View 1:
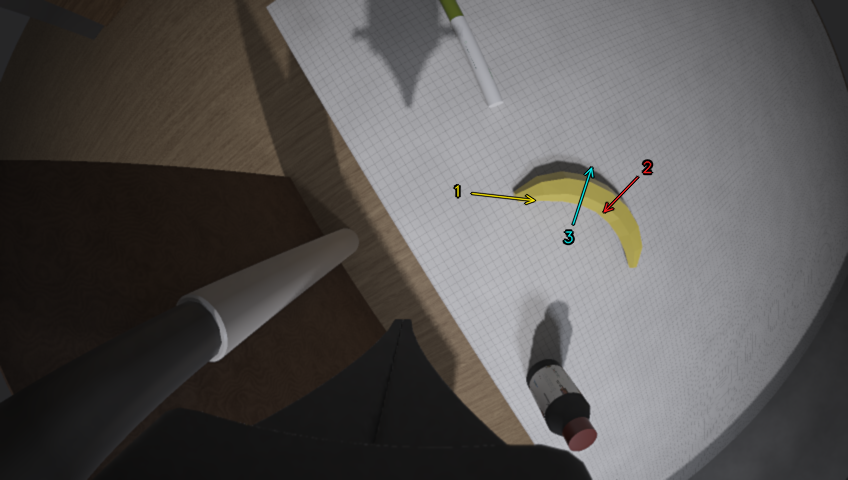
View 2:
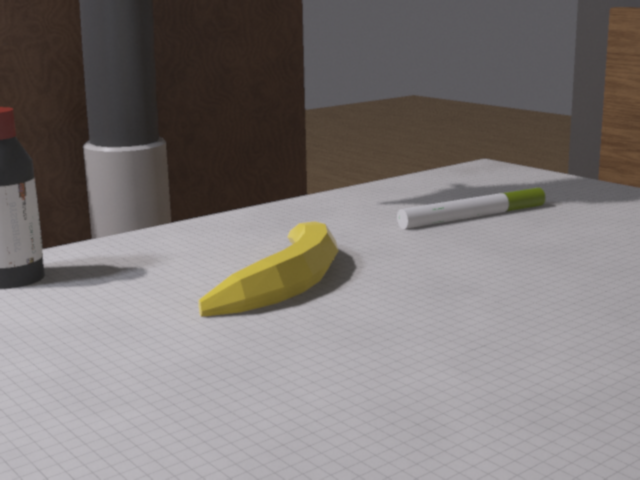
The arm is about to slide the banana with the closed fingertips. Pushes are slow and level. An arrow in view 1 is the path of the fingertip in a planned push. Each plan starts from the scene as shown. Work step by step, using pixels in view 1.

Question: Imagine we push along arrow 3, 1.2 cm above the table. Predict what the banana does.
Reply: Center of mass: (597, 207)
Path: (573, 224) to (591, 168)
Looking along the push, its line passes 2.0 cm left of the center of mass.
Pushing on the left turns it clockwise.
Answer: It slides, and turns clockwise by about 35° (seen from above).

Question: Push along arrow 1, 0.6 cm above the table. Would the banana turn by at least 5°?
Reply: Center of mass: (597, 207)
Path: (471, 193) to (534, 200)
Looking along the push, its line passes 0.1 cm right of the center of mass.
That leaves almost no lever to turn it.
Answer: No.
